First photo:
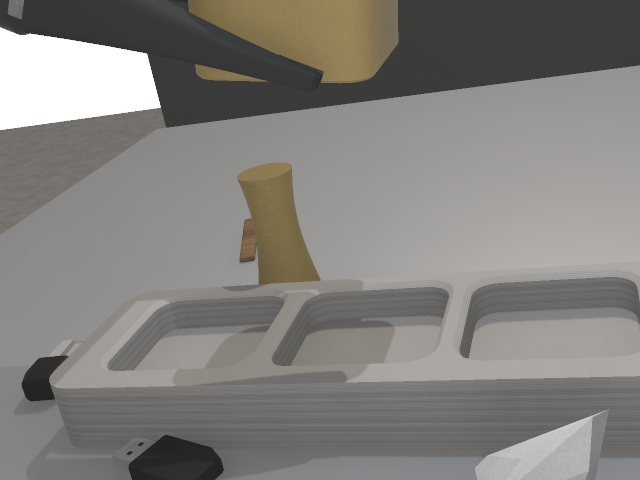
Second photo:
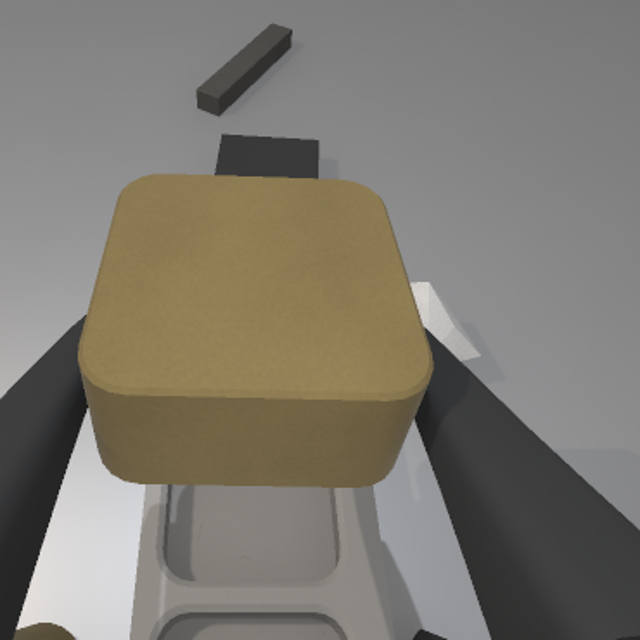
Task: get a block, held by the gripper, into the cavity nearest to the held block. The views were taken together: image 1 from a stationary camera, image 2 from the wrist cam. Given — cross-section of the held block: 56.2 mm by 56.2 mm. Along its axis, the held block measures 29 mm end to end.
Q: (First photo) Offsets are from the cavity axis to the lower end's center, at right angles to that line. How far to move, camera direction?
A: 3.2 mm toward the camera.
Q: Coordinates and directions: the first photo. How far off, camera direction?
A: 3.2 mm too far from the camera.
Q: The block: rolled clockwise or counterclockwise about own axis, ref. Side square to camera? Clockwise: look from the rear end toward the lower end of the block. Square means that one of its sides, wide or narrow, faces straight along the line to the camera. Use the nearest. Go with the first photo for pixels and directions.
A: clockwise
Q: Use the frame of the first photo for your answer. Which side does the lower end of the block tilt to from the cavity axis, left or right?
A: left
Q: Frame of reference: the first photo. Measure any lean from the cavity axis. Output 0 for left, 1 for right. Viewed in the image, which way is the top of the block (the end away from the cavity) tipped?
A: 1
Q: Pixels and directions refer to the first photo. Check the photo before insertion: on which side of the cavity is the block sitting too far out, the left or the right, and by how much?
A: The left, 3.4 mm
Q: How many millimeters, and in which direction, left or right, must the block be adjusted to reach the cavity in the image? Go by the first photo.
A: 3.4 mm, right
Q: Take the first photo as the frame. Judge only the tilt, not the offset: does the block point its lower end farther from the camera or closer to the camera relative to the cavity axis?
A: farther
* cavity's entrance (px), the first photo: (362, 320)
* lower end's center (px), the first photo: (301, 58)
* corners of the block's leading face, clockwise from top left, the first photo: (191, 79), (249, 38), (399, 40), (367, 83)
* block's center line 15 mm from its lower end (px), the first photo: (299, 11)
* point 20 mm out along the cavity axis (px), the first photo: (352, 269)
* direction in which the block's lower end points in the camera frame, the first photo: [0.05, 0.90, 0.44]
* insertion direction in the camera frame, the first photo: [0.19, 0.92, 0.35]
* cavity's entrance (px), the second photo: (251, 483)
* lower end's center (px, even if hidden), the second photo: (247, 358)
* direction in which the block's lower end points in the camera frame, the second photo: [-0.04, 0.77, 0.64]
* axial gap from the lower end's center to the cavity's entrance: 94.6 mm
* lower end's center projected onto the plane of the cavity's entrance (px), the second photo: (245, 496)
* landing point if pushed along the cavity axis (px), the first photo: (352, 318)
